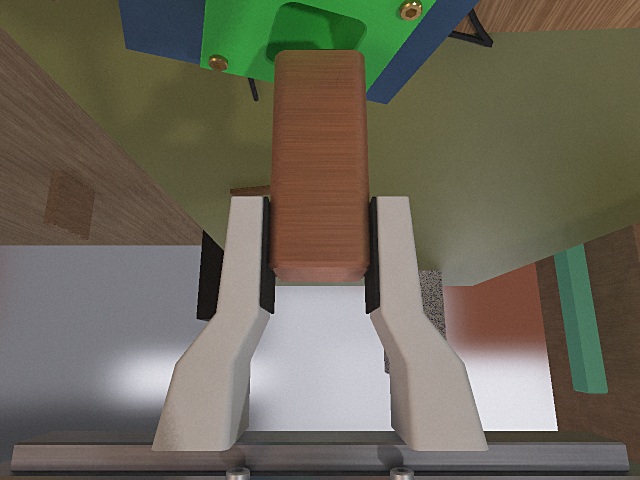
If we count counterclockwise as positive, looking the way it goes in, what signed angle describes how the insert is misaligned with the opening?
19°

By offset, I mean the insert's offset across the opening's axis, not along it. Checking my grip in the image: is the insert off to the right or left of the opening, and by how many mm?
Right, 2 mm

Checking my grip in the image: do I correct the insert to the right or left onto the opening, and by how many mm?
Left, 2 mm
